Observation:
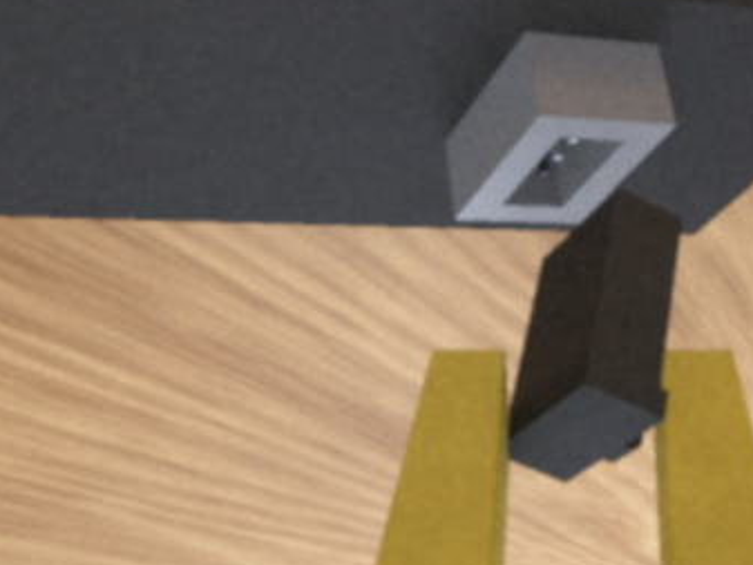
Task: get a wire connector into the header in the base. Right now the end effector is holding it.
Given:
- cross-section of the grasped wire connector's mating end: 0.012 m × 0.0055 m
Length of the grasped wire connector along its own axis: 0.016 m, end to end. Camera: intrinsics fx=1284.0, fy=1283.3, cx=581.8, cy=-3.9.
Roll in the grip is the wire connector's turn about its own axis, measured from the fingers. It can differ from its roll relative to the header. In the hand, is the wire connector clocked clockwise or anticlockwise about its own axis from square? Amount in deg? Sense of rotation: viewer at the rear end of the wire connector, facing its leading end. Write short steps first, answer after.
Across its leading end, its midline runs from (579, 221) to (641, 250)
Square in the fingers, that would run from (574, 231) to (646, 241)
So it's rolled about 29° clockwise
Answer: clockwise, 29 degrees

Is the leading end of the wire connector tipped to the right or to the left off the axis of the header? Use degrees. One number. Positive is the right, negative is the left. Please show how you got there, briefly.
Leading end at (610, 236)
10 mm back along its center line: (589, 353)
If it were straight, that would be at (635, 365)
The difference has a component of 43.1 px to the left
At about 14.09 px/mm, that's 43.1 / 14.09 = 3.1 mm
Its rear end leans asin(3.1 / 10) = 18° that way, so its leading end points to the right
Answer: +18

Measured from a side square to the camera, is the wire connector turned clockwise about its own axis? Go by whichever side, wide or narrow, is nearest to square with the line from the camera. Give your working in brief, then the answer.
Across its leading end, its midline runs from (579, 221) to (641, 250)
Square to the camera, that would run from (575, 229) to (646, 243)
So it's rolled about 24° clockwise
Answer: yes

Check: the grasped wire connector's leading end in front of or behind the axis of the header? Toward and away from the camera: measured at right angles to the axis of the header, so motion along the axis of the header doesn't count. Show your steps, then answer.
Leading end at (610, 236), header at (561, 174)
Gap along the axis ≈ 8.2 mm
Pushed straight in, it lands at (592, 139)
Its miss has a component of 27.9 px toward the viewer
Scale that way ≈ 5.34 px/mm
Offset = 27.9 / 5.34 = 5.2 mm
Answer: in front

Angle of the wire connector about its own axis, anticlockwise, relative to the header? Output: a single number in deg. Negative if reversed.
-4

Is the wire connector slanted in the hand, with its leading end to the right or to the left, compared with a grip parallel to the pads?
right

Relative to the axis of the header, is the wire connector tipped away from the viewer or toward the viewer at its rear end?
toward

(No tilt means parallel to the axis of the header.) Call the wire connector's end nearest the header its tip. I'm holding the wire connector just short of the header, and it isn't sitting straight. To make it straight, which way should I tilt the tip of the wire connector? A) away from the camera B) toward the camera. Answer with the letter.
B
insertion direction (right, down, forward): [-0.17, -0.83, 0.54]
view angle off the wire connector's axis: 56 degrees
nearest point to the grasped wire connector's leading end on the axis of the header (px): (577, 267)
